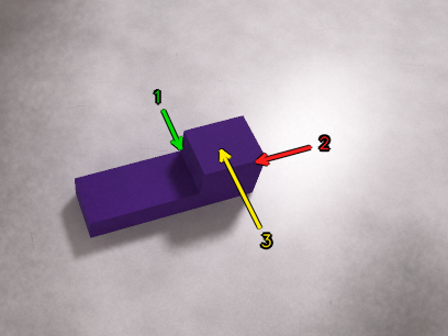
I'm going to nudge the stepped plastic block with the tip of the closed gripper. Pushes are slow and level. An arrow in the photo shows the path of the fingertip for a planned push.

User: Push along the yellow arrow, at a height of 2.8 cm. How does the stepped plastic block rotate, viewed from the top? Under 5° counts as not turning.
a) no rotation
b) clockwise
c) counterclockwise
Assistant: c
